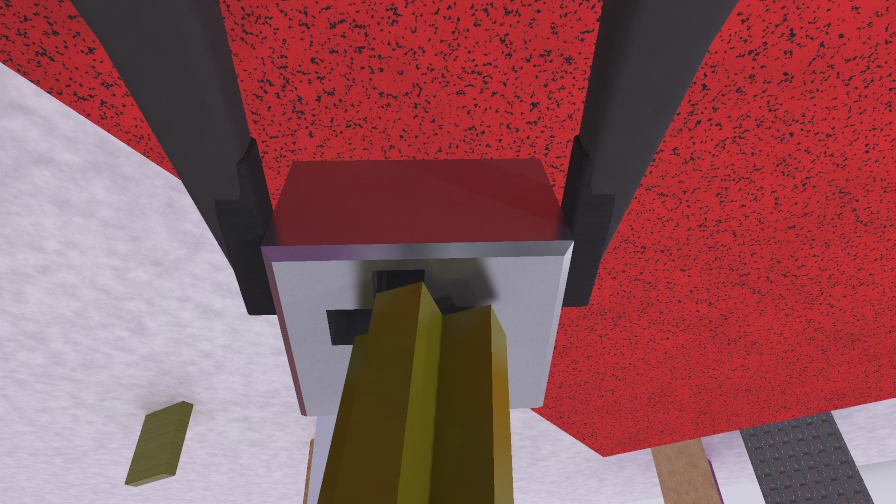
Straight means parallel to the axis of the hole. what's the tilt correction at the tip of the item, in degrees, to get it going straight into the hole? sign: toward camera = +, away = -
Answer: -5°

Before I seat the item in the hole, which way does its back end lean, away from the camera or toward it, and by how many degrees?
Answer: Away from the camera, by 5 degrees.

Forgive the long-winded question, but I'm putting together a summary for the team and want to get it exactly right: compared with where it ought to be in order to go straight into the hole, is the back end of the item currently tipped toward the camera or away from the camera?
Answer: Away

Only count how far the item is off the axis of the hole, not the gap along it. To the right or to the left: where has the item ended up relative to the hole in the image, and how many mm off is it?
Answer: To the right, 5.6 mm

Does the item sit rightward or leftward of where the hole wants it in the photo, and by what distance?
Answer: Rightward, 5.6 mm

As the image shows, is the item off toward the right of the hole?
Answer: Yes

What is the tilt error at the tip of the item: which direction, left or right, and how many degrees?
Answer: Right, 6°

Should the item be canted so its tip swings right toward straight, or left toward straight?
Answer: Left

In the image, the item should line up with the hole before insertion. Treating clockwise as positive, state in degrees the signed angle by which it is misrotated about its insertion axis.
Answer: -23°

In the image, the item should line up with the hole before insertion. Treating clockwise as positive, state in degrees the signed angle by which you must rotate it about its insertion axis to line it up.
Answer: +23°

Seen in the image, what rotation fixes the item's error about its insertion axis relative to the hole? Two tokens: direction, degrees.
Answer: clockwise 23

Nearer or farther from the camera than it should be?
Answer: nearer
